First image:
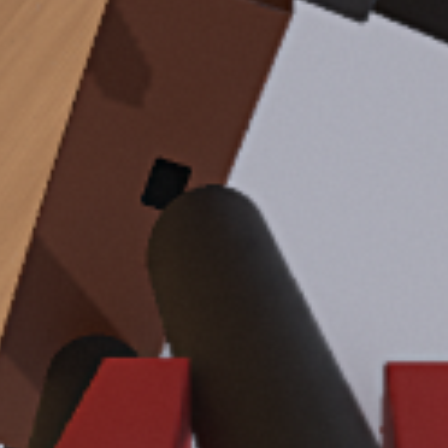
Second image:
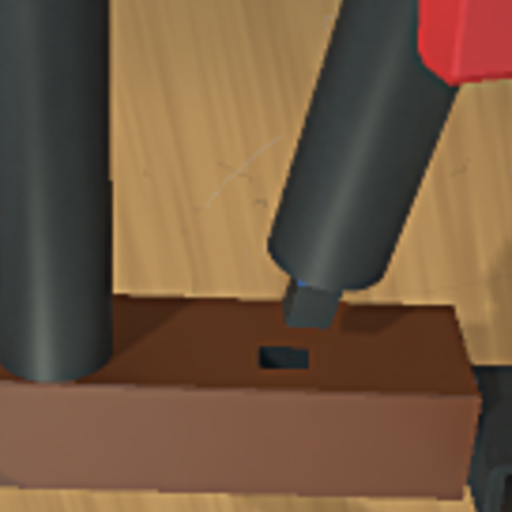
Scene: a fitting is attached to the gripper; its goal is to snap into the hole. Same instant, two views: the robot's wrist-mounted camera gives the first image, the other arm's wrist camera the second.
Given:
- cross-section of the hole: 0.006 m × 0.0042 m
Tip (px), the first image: (194, 216)
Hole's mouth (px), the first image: (166, 185)
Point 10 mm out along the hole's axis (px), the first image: (157, 229)
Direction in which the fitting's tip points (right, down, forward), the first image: [-0.21, -0.45, 0.87]
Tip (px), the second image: (305, 317)
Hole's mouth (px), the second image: (283, 357)
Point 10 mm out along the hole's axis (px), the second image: (288, 288)
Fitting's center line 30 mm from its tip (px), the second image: (380, 103)
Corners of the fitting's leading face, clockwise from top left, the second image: (280, 304), (324, 307), (329, 329), (285, 326)
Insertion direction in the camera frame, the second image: [-0.06, 0.89, 0.45]
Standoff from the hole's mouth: 8.4 mm
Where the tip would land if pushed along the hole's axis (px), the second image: (299, 375)
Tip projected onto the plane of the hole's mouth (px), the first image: (199, 180)

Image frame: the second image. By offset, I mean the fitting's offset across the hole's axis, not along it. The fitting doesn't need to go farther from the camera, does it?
Yes, it does.

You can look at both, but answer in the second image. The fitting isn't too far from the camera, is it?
No, it isn't.

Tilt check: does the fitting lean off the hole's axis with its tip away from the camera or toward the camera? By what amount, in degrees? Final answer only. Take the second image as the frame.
Away, 8 deg

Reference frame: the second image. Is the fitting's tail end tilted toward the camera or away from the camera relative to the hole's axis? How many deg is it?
Toward, 8 deg

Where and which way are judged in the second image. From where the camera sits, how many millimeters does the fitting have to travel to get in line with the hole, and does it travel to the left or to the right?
2.1 mm, to the left

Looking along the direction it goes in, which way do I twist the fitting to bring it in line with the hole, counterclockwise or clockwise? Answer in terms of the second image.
Twist it 8° clockwise.

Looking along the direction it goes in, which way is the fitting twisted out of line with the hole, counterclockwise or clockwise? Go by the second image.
It's twisted 8° counterclockwise out of line.

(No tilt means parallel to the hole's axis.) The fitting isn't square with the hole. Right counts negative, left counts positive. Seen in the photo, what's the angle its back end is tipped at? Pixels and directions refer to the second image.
-11°

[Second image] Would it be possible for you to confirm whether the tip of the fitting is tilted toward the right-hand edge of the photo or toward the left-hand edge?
It is tilted toward the left-hand edge.

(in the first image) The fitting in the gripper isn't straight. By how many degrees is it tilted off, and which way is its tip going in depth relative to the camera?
8°, tip away from the camera

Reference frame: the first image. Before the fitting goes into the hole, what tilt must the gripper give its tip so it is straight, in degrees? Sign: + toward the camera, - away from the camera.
+8°

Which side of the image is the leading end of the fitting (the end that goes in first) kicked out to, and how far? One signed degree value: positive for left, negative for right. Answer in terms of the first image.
10°

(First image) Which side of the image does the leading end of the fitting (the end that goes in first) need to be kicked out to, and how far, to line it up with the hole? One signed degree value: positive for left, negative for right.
-10°
